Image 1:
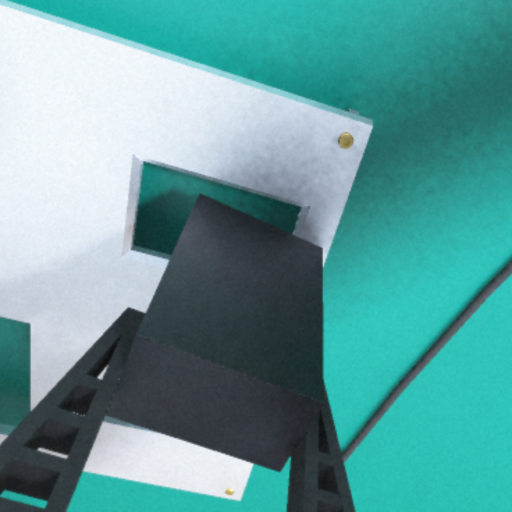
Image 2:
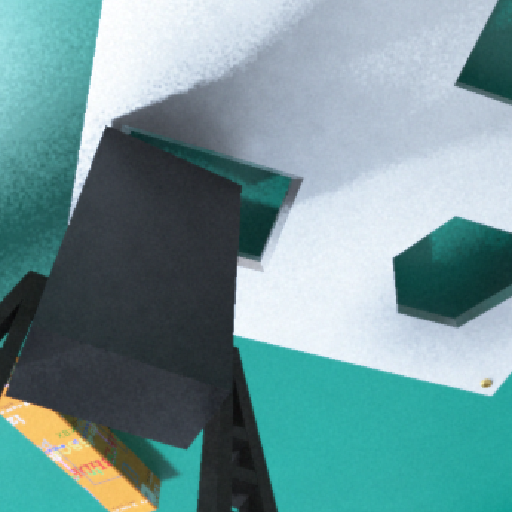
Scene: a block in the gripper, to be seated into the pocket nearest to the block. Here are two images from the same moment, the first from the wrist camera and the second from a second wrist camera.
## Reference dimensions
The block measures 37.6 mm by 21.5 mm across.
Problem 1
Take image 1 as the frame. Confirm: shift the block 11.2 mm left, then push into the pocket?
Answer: Not yet. Swing the block's tail end 4° to the far side, pivoting on its tip. Roll it 9° counterclockwise, as seen from its tail end. Then make that move, and guide it straight in.
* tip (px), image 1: (248, 252)
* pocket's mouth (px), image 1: (213, 232)
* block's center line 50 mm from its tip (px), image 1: (227, 349)
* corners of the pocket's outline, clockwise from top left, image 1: (139, 163), (301, 210), (276, 291), (129, 253)
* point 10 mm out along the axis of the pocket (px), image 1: (207, 249)
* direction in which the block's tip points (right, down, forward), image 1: [-0.02, -0.58, 0.82]
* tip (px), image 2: (161, 187)
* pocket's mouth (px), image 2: (199, 204)
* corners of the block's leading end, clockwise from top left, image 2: (105, 124), (241, 184), (209, 242), (81, 190)
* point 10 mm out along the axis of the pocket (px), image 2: (197, 224)
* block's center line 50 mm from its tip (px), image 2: (132, 318)
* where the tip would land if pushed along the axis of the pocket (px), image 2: (161, 185)
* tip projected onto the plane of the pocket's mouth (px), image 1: (249, 250)
